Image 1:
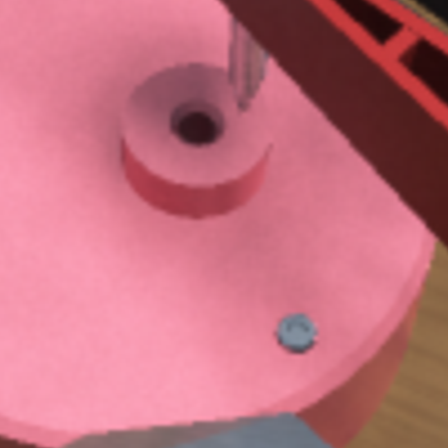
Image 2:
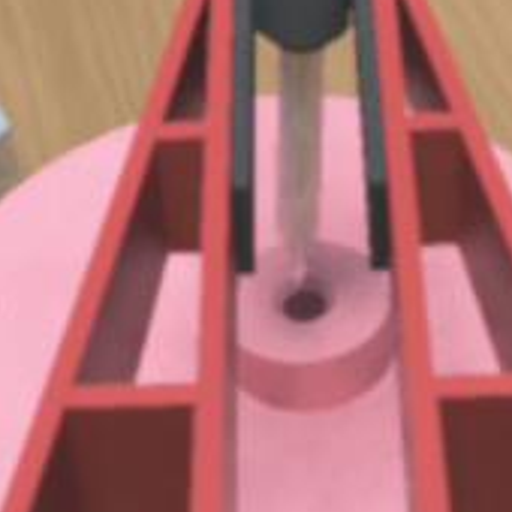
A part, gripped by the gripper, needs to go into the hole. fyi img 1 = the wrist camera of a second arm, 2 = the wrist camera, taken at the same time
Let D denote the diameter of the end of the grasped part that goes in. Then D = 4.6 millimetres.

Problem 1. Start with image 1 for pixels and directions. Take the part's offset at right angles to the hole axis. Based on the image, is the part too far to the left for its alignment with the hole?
No

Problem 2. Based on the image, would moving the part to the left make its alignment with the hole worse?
No

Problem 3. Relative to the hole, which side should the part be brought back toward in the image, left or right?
Left

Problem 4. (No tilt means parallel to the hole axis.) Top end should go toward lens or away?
toward

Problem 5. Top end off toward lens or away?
away

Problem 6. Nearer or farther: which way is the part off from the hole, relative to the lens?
Nearer

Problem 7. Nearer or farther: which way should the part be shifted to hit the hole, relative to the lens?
Farther

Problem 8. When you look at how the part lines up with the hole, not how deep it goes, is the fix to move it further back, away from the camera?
Yes
